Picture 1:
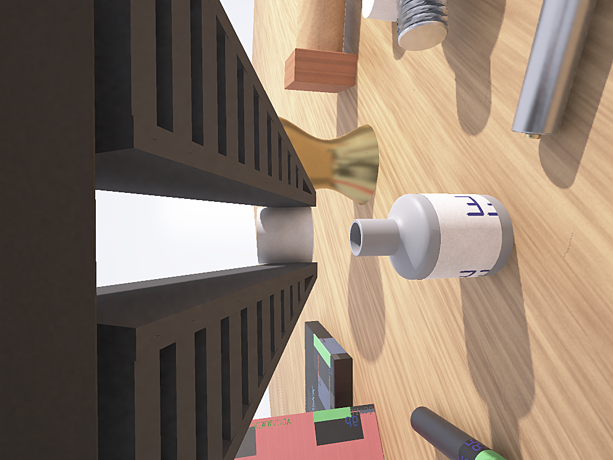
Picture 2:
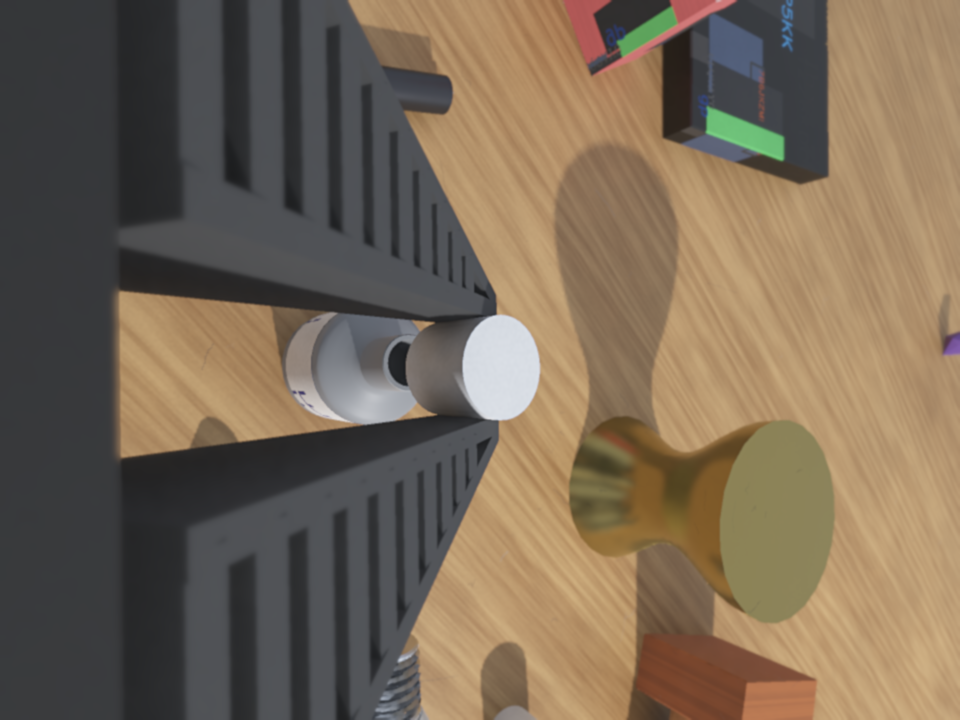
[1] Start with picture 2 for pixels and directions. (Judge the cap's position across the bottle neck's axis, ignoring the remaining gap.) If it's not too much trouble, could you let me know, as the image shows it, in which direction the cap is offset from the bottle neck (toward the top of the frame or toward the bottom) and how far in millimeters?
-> Toward the bottom of the frame, 1.3 mm
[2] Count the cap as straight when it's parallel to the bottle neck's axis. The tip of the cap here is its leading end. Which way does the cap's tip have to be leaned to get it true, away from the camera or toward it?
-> Away
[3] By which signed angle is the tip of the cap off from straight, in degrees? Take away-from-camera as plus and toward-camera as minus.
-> -8°
